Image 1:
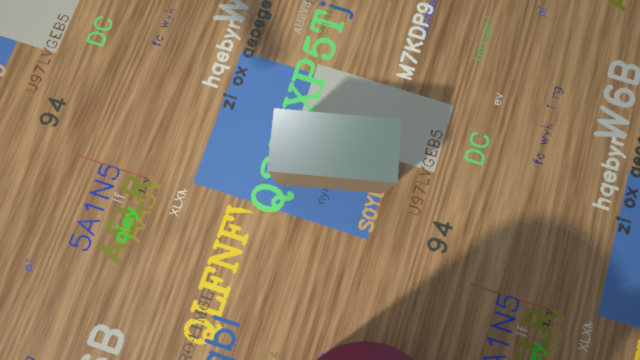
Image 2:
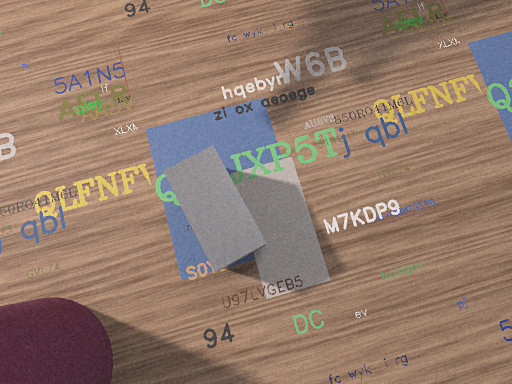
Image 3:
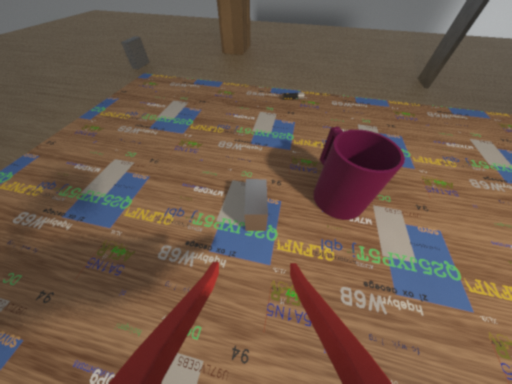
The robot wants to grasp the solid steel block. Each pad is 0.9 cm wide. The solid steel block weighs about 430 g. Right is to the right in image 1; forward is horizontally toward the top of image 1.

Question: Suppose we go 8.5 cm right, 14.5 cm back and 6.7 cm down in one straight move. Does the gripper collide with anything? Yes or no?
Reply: Yes
